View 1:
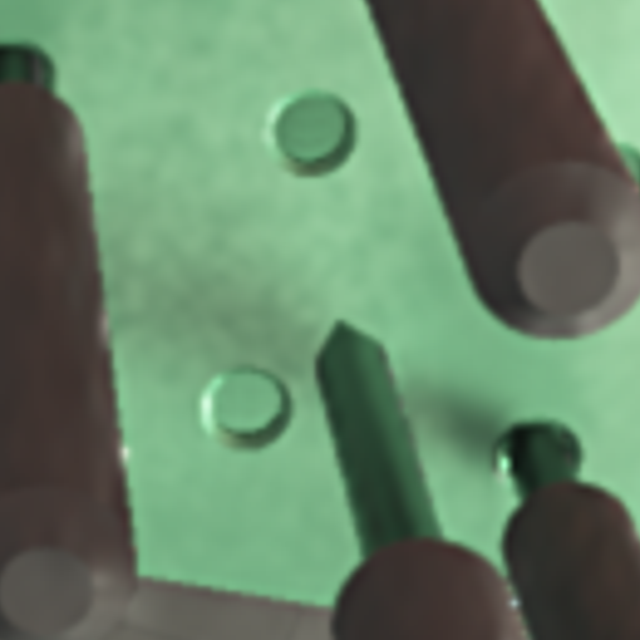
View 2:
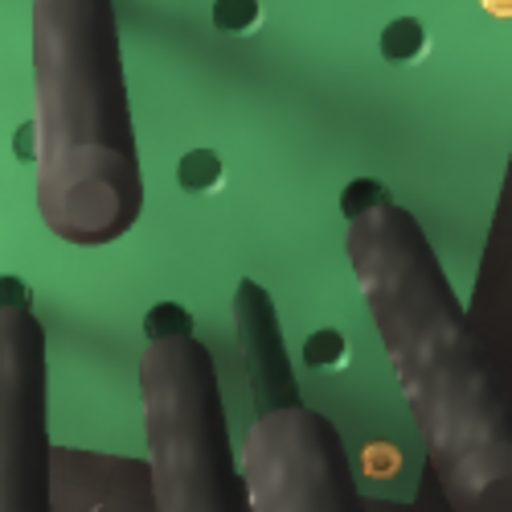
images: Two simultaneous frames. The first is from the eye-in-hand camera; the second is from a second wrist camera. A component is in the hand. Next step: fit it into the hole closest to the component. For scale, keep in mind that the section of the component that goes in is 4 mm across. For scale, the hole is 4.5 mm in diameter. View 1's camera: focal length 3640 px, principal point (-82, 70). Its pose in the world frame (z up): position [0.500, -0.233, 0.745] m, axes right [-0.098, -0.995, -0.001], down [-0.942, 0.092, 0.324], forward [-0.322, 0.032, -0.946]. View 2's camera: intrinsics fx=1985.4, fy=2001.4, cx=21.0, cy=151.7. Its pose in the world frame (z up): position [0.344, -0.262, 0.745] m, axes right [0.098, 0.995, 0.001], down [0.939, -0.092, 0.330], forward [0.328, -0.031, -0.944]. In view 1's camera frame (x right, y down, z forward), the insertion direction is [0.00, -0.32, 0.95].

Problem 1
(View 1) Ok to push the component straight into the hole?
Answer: Not yet. Shift the component 1.4 mm to the right and 0.5 mm away from the viewer. Then slide it straight in.
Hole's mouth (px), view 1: (310, 133)
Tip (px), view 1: (339, 324)
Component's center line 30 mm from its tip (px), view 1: (409, 572)
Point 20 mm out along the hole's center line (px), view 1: (346, 254)
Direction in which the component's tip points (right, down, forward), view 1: [0.00, -0.31, 0.95]
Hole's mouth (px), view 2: (202, 172)
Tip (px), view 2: (245, 279)
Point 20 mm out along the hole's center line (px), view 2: (219, 239)
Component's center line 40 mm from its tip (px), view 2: (300, 484)
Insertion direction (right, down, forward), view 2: [0.00, -0.33, 0.94]
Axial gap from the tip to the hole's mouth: 30.3 mm
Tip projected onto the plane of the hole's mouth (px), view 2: (216, 173)
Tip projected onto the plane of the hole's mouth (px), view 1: (286, 132)
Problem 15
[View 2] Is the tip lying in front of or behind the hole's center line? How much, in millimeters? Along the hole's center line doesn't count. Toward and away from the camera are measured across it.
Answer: Behind, 0.5 mm
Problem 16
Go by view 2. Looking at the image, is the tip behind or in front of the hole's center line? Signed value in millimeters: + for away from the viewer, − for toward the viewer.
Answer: 0.5
